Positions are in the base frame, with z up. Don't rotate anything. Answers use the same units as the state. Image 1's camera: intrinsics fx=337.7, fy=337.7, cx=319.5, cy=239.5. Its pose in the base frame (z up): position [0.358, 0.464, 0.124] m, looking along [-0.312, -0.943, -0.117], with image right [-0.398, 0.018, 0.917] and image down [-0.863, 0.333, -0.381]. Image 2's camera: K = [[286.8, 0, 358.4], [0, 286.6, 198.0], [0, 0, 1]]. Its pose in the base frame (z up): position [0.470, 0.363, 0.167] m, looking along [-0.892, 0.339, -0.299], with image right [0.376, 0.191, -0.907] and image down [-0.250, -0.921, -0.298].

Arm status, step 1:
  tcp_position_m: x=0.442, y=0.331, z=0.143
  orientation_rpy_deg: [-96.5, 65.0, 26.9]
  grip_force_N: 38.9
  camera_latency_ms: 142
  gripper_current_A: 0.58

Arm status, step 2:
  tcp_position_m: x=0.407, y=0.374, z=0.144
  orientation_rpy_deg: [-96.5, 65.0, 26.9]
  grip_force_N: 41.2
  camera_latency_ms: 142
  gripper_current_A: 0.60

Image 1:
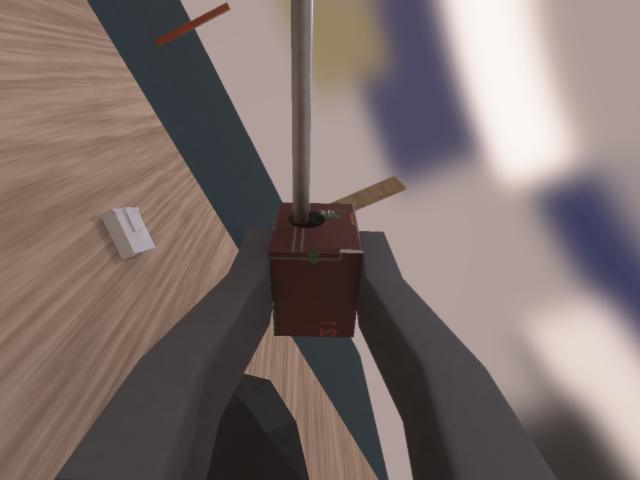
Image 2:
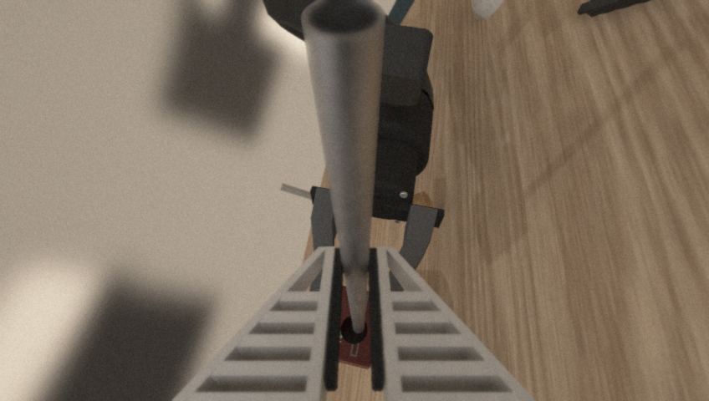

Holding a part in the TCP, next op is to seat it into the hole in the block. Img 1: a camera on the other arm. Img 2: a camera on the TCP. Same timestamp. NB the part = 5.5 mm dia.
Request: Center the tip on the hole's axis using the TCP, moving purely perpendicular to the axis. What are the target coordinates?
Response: x=0.406, y=0.373, z=0.146
